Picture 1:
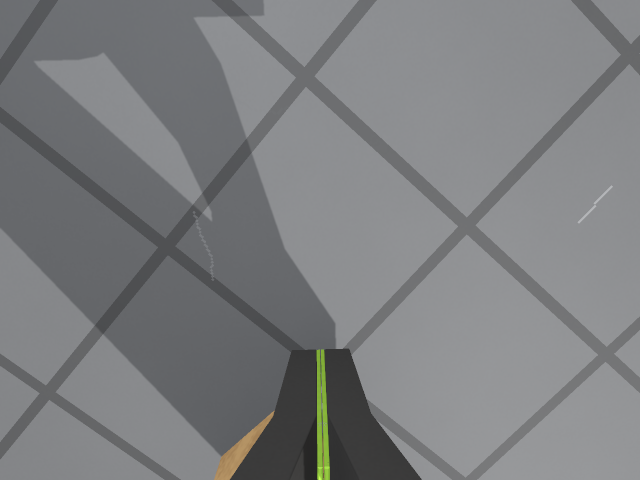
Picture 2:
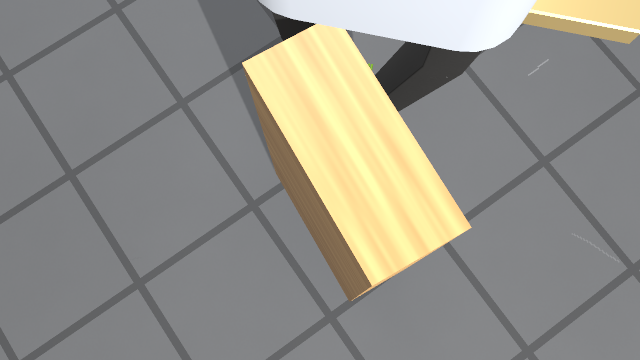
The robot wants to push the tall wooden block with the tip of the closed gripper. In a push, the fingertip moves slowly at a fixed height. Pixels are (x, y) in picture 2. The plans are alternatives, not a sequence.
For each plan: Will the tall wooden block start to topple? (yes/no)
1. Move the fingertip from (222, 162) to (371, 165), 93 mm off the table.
yes
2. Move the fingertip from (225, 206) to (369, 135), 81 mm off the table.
yes
